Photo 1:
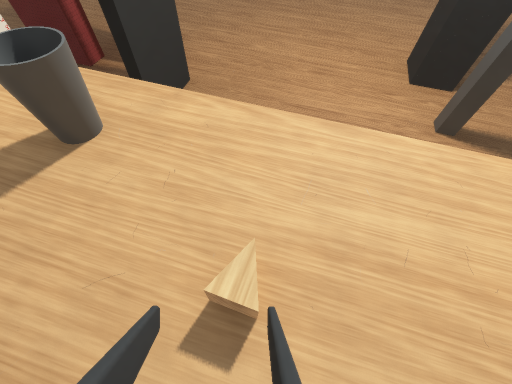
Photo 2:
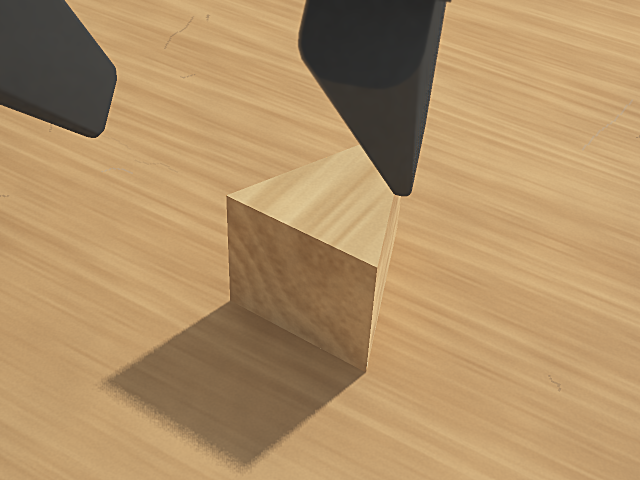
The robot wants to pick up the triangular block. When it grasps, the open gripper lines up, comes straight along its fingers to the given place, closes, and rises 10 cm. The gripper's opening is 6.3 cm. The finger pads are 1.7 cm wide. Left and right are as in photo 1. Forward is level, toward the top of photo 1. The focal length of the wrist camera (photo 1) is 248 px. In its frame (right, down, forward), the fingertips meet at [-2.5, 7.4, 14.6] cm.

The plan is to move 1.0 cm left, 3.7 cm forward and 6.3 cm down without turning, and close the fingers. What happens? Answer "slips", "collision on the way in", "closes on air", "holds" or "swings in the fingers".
collision on the way in

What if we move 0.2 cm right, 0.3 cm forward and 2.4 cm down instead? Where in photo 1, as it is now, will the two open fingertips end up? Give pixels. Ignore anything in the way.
[174, 318] and [267, 318]
